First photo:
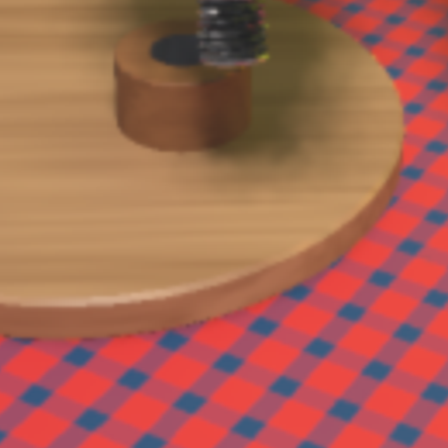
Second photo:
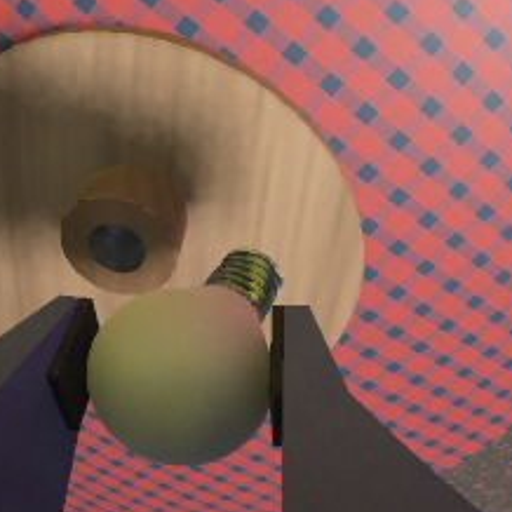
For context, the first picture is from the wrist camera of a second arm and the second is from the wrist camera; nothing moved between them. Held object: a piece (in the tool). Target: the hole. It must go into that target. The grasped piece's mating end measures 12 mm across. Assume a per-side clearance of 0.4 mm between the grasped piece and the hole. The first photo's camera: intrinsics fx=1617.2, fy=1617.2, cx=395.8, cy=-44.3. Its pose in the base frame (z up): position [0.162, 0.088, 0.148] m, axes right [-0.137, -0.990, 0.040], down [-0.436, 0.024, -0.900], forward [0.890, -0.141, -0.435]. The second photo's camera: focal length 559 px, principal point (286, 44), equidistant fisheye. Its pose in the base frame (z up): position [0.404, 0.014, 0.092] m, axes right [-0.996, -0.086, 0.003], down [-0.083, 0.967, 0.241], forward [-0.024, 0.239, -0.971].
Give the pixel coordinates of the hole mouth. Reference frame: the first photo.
(183, 49)
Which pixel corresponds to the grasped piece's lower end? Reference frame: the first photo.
(234, 60)
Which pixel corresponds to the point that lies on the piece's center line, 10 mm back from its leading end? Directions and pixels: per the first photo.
(231, 2)
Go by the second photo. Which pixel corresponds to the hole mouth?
(116, 249)
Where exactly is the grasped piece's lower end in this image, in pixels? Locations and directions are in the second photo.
(253, 273)
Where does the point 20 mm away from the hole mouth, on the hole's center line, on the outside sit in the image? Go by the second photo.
(89, 308)
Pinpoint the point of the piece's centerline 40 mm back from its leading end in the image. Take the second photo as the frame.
(136, 437)
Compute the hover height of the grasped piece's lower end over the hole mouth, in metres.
0.0139 m
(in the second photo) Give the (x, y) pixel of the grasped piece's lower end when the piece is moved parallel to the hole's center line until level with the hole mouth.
(256, 231)
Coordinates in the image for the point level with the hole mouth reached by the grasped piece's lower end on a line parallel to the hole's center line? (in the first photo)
(234, 129)
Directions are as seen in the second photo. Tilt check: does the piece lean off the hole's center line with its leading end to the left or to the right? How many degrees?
right, 18 degrees
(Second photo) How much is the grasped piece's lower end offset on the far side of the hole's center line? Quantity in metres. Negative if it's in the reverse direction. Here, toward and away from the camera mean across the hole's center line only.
-0.0146
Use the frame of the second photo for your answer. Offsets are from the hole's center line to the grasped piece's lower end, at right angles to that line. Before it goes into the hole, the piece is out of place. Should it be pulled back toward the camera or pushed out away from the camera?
Pushed out
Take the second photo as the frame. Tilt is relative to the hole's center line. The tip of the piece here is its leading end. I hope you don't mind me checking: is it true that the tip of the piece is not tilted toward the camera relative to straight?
No
